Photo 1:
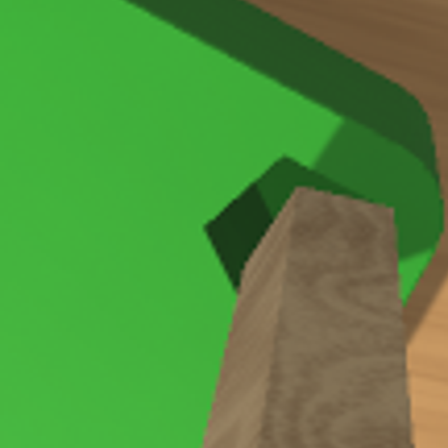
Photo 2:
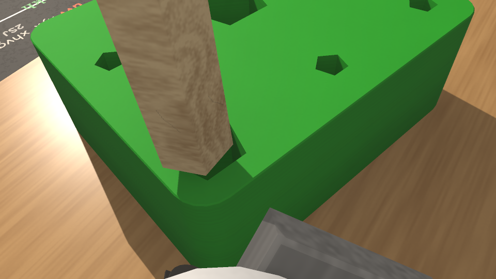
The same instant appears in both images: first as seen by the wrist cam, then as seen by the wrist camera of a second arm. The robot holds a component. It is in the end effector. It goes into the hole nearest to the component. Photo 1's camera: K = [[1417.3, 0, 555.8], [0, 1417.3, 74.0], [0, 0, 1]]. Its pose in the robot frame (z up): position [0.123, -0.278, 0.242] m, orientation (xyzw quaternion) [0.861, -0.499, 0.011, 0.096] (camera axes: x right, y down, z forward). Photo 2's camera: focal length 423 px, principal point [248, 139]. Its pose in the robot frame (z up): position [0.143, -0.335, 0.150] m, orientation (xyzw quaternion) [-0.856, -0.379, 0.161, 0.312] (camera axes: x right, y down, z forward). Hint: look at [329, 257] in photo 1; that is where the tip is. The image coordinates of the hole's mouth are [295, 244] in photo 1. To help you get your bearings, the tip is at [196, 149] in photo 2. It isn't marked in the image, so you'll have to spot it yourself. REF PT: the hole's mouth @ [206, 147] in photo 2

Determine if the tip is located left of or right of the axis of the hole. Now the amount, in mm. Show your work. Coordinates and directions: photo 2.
Tip at [196, 149], hole at [206, 147]
Gap along the axis ≈ 3.9 mm
Pushed straight in, it lands at [197, 157]
Its miss has a component of 10.4 px left
Scale that way ≈ 3.34 px/mm
Offset = 10.4 / 3.34 = 3.1 mm
So: left, 3.1 mm
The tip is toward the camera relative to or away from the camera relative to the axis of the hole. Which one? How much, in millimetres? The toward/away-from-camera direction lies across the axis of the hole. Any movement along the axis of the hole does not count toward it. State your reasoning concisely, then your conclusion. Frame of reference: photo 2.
Photo 2: tip at [196, 149], hole at [206, 147]
Photo 1: tip at [329, 257], hole at [295, 244]
Let g be the gap along the axis, d the offset away from photo 2's camera, and s the offset to the right in photo 2
s ≈ -3.1 mm
In photo 2 it looks -0.2 mm out along the axis: 0.65 g + 0.76 d + 0.01 s = -0.2
In photo 1 it looks 4.7 mm across the axis (right is positive): -0.7 d - 0.71 s = 4.7
Solving: g = 3.9 mm, d = -3.6 mm
So: toward, 3.6 mm
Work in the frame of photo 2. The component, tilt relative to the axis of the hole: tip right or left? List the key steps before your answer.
Tip at [196, 149]
30 mm back along its center line: [173, 69]
If it were straight, that would be at [179, 69]
The difference has a component of 6.1 px left
At about 4.25 px/mm, that's 6.1 / 4.25 = 1.4 mm
Its rear end leans asin(1.4 / 30) = 3° that way, so its tip points right
So: right
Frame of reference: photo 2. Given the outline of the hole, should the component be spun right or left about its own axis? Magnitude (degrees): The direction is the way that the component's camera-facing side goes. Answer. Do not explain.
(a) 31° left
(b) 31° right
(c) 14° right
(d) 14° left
d
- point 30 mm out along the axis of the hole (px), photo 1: [278, 314]
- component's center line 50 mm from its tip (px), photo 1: [319, 418]
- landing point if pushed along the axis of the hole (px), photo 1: [330, 249]
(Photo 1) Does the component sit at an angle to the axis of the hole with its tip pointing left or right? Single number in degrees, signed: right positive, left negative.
-2
